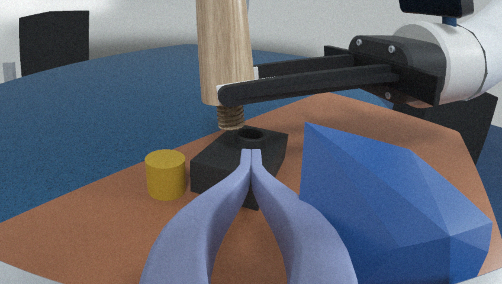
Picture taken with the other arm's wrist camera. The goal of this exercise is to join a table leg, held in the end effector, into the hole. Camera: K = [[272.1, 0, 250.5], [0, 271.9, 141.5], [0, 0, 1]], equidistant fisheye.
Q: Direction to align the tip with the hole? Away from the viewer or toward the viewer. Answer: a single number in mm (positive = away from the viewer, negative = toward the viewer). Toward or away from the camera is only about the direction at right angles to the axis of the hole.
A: 13
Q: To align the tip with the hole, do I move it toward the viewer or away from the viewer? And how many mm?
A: 13 mm away
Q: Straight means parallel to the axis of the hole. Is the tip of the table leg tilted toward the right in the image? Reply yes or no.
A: yes
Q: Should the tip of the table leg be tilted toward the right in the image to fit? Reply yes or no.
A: no
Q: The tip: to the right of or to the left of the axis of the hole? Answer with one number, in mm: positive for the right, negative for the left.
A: -12
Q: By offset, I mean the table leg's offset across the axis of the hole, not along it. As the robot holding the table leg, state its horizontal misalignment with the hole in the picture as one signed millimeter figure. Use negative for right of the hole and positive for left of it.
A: +12 mm
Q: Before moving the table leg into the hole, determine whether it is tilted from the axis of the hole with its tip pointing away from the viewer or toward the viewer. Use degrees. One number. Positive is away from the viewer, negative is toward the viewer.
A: 2
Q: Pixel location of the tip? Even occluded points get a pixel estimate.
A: (231, 125)
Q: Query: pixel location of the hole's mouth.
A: (250, 133)
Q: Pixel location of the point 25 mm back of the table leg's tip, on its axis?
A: (227, 83)
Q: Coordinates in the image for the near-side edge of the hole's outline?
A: (250, 138)
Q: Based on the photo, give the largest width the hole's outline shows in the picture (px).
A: 26
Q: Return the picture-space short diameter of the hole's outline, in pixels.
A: 10
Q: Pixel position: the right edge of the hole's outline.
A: (263, 134)
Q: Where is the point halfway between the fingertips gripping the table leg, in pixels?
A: (212, 88)
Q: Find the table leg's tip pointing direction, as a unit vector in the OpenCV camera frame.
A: [0.06, 0.90, 0.43]
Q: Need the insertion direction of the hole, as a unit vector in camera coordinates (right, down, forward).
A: [-0.10, 0.91, 0.40]
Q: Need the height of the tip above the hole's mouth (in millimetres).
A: 9
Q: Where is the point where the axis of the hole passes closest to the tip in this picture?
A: (251, 120)
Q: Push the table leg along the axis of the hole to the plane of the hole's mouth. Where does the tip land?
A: (230, 139)
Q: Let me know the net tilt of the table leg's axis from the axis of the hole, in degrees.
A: 9
